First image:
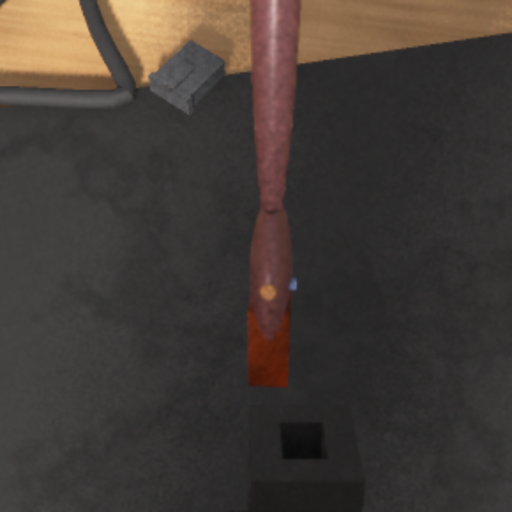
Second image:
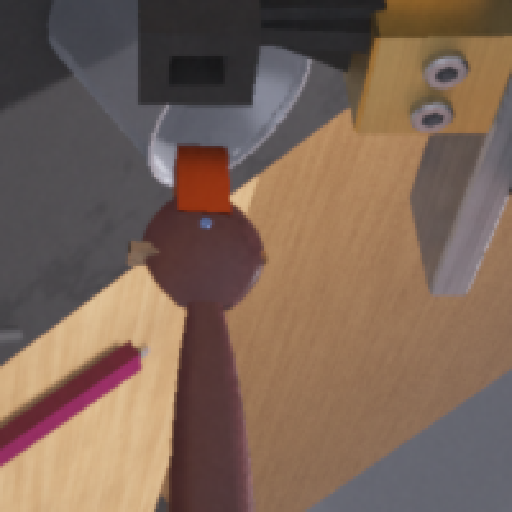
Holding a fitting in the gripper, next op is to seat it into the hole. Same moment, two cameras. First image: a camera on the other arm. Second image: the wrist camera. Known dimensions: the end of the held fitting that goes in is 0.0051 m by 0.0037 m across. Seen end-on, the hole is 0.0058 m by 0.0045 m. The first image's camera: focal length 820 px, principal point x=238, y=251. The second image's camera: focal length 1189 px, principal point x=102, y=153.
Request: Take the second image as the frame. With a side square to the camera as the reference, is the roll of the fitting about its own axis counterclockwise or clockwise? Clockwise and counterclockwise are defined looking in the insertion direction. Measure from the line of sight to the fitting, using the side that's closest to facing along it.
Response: clockwise
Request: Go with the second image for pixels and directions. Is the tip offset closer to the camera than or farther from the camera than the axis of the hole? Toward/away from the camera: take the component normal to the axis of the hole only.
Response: farther
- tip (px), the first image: x=268, y=372
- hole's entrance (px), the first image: x=303, y=440
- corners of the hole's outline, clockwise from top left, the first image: x=279, y=422, x=322, y=422, x=328, y=458, x=282, y=458
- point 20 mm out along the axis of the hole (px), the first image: x=310, y=261
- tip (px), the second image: x=200, y=156
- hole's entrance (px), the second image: x=197, y=71
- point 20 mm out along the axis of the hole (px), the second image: x=202, y=231
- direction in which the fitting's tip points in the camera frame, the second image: [0.03, -0.78, 0.62]
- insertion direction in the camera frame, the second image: [0.03, -0.78, 0.62]
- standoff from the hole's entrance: 8.3 mm
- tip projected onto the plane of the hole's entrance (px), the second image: x=198, y=94
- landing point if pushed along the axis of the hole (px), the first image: x=267, y=441
